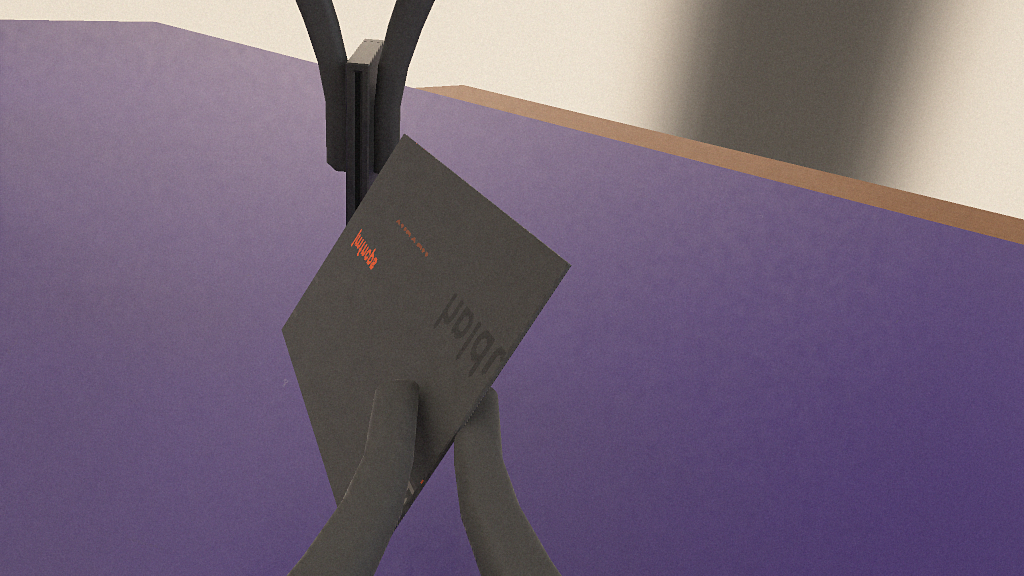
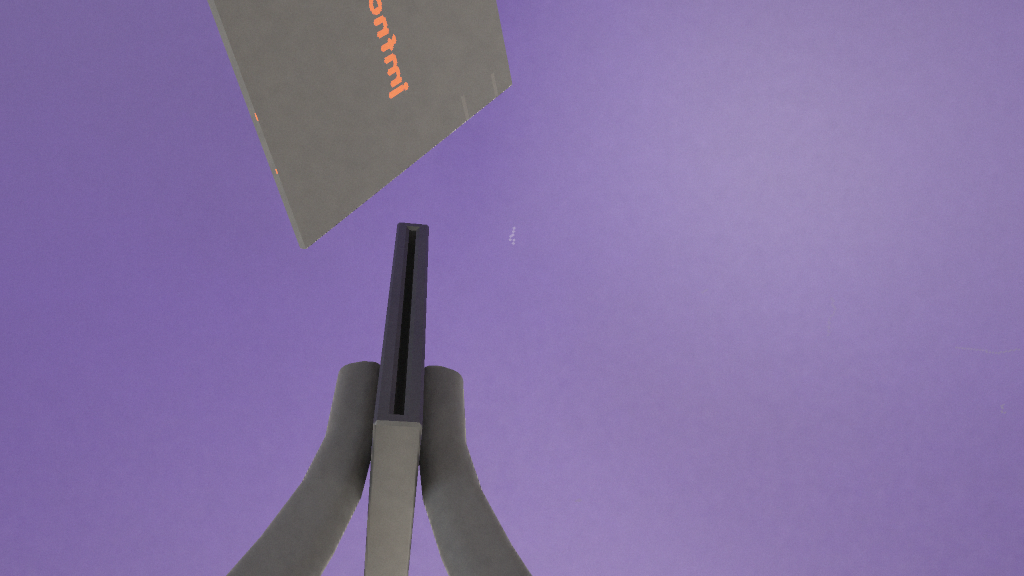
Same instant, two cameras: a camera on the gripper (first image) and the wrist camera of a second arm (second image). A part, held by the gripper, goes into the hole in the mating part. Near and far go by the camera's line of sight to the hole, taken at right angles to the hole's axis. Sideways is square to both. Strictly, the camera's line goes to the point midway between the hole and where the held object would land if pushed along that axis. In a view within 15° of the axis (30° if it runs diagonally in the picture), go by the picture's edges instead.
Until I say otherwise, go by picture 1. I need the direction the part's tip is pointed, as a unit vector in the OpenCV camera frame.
[-0.38, -0.37, 0.85]

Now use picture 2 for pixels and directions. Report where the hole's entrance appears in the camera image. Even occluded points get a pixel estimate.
(407, 300)

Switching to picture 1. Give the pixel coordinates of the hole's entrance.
(357, 182)

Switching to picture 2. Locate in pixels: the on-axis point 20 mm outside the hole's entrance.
(417, 171)

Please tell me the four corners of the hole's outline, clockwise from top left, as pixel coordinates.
(409, 229), (416, 230), (404, 406), (394, 405)

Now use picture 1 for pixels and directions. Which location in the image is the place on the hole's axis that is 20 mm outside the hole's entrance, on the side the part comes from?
(347, 209)

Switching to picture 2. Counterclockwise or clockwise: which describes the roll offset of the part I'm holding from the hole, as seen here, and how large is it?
Clockwise, 31.7°.

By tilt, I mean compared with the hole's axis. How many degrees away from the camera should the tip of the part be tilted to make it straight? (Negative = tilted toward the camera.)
-3.2°

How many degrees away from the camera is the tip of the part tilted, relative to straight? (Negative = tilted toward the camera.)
3.2°

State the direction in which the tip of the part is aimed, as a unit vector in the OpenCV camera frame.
[0.18, 0.84, 0.51]

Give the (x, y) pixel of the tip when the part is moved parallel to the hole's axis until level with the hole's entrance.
(413, 283)

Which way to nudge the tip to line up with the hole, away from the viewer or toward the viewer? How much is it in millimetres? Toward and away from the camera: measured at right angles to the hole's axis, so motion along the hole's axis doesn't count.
Toward, 5.7 mm

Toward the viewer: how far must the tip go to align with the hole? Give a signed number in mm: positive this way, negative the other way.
5.7

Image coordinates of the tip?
(424, 153)

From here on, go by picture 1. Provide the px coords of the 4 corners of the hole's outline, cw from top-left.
(354, 77), (360, 77), (359, 277), (354, 277)

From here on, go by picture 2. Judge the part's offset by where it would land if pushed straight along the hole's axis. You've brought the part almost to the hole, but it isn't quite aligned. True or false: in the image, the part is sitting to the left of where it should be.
False

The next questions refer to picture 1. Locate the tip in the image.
(343, 233)

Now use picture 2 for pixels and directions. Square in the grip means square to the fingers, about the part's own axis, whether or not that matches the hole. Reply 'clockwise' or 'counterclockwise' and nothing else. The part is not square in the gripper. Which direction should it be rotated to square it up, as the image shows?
counterclockwise

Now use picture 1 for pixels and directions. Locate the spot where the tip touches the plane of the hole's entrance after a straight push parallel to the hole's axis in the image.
(354, 204)

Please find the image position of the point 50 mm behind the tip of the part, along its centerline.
(398, 321)

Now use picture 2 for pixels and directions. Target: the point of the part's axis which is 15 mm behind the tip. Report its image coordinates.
(396, 48)
